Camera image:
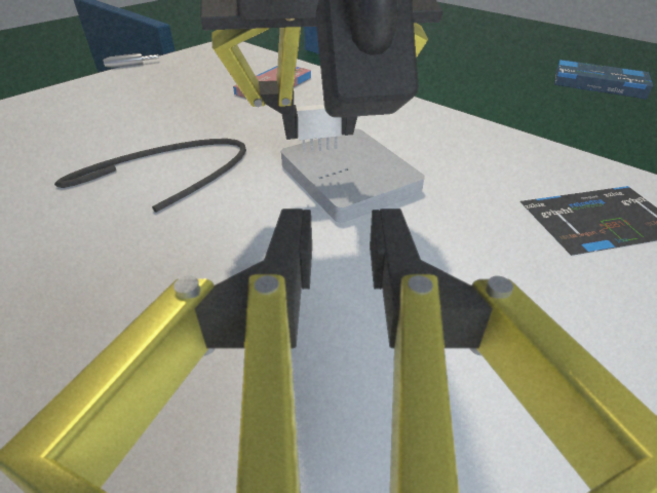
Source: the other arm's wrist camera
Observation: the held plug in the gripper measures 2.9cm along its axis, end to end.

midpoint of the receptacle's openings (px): [333, 173]
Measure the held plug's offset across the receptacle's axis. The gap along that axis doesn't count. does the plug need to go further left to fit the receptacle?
no
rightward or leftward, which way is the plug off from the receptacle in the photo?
leftward
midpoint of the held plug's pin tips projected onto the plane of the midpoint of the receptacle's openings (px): [320, 176]
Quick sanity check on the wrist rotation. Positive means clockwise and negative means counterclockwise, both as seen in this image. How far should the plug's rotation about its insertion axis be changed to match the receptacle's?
-21°
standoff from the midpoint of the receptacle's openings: 19.5 mm
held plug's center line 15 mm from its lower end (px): [319, 128]
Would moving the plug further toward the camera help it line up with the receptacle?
No
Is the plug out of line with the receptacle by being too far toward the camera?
Yes
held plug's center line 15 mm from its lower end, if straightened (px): [319, 128]
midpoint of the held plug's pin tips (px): [320, 150]
